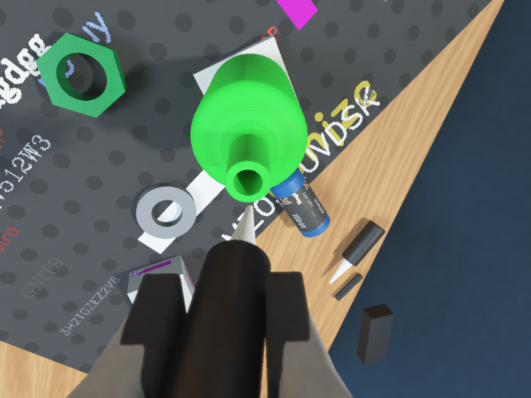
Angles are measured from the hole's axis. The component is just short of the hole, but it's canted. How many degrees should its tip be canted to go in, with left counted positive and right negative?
+6°

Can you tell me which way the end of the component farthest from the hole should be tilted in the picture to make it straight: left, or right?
Right

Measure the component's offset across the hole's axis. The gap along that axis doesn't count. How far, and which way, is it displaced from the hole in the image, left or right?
0.9 mm right
